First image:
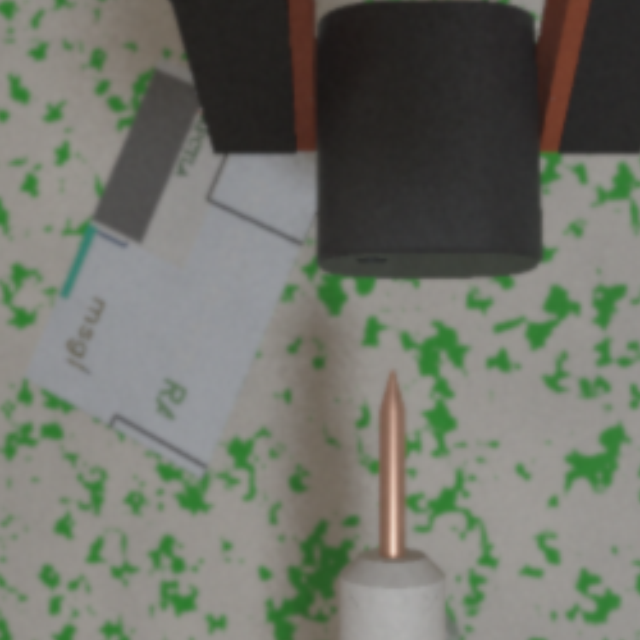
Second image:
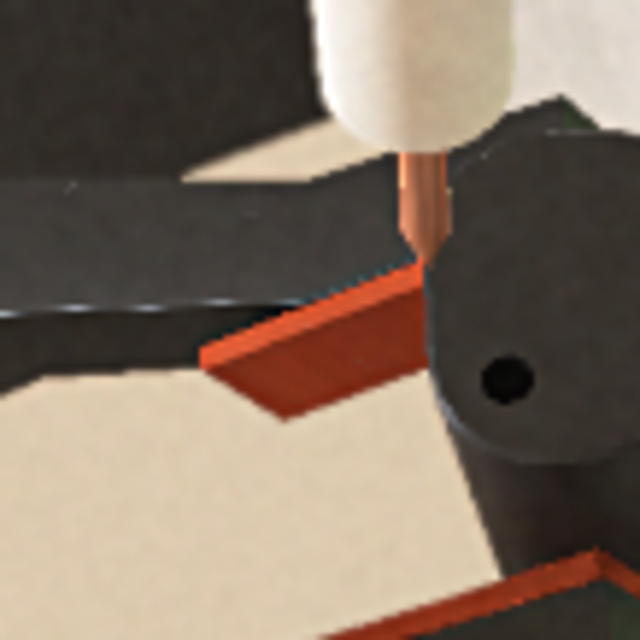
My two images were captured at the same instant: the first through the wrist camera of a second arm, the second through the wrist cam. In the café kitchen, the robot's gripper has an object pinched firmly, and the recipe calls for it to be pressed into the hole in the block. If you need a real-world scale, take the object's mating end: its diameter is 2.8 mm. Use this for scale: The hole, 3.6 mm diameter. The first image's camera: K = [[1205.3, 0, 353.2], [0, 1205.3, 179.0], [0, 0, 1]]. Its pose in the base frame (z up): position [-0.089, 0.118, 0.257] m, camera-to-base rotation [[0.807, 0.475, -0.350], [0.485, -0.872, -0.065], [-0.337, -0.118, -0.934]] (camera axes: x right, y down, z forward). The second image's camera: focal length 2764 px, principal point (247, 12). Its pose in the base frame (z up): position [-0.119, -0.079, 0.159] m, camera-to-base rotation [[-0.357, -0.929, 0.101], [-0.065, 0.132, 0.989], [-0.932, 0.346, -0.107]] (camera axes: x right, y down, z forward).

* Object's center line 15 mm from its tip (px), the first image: (392, 515)
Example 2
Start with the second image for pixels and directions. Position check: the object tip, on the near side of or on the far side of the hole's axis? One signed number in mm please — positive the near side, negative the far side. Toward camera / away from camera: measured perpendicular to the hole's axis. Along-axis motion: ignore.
-2.7
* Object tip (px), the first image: (392, 369)
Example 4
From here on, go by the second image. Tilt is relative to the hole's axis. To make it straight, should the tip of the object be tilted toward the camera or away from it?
The tip should be tilted 2° toward the camera.
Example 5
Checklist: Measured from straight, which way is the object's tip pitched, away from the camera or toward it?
The tip is pitched 2° away from the camera.
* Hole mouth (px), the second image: (507, 379)
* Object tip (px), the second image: (428, 264)
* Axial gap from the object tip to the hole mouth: 12.1 mm
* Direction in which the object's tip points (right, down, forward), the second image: [0.08, 0.59, 0.80]
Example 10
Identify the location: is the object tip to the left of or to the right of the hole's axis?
Left
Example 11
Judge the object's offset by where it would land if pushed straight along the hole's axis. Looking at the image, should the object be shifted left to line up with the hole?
No
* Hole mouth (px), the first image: (372, 260)
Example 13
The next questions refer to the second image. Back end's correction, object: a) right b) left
b
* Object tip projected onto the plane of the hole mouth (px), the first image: (391, 255)
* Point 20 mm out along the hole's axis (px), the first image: (372, 447)
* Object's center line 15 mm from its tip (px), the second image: (421, 132)
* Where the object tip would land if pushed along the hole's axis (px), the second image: (460, 357)
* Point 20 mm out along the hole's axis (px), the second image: (456, 221)
